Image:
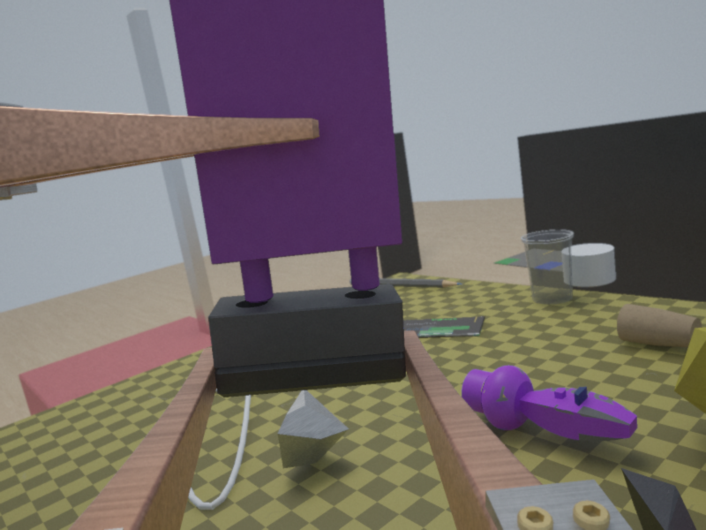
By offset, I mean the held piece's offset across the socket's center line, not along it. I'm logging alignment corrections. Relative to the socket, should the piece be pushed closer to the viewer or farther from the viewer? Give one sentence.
It should be pushed closer to the viewer.
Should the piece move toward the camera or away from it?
toward
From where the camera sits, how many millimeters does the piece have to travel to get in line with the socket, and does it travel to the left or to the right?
2.0 mm, to the left
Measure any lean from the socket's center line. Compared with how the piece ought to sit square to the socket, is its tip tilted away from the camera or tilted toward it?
Away from the camera
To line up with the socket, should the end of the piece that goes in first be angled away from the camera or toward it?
toward
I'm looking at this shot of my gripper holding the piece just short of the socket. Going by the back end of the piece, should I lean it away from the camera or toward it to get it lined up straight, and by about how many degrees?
Away from the camera, 2.4°
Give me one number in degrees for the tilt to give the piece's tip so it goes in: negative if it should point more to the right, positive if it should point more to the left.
+2.0°
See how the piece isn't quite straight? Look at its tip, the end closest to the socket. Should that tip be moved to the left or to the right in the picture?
Left
